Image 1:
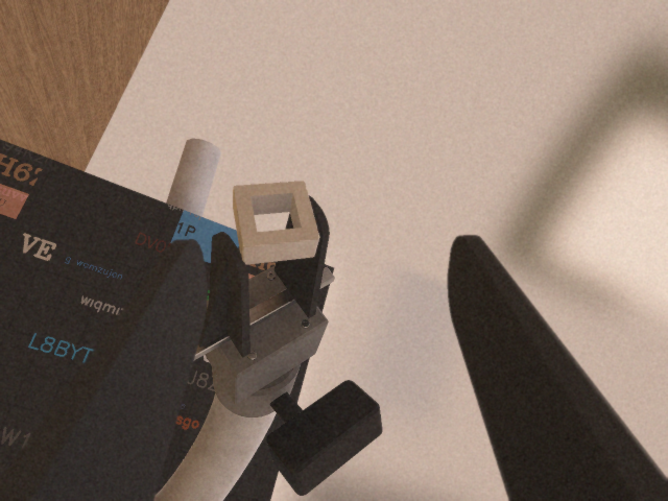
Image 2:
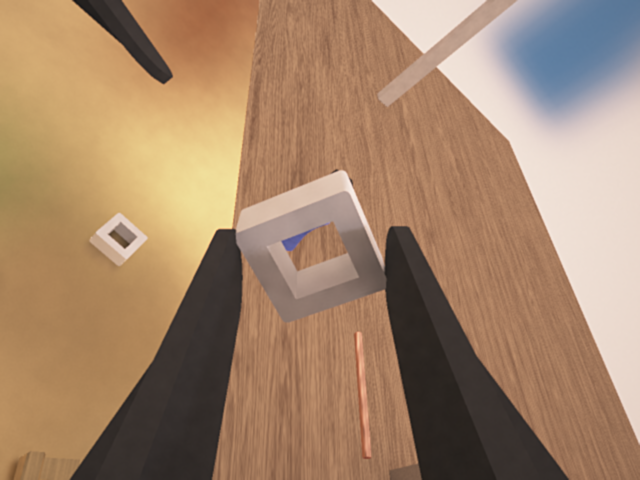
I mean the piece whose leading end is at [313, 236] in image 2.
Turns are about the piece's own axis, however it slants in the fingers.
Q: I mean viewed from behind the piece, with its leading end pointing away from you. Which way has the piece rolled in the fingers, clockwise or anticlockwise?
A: Anticlockwise
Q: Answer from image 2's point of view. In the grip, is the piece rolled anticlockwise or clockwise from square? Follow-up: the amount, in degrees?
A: 23 degrees anticlockwise
